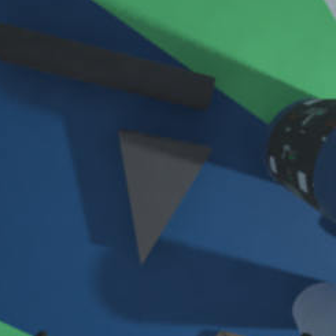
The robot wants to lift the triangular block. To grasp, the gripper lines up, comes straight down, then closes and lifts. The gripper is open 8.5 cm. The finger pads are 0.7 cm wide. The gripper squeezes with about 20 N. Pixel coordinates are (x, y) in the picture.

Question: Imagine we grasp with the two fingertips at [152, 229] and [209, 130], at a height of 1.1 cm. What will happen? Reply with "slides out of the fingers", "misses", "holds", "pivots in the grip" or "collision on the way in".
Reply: collision on the way in
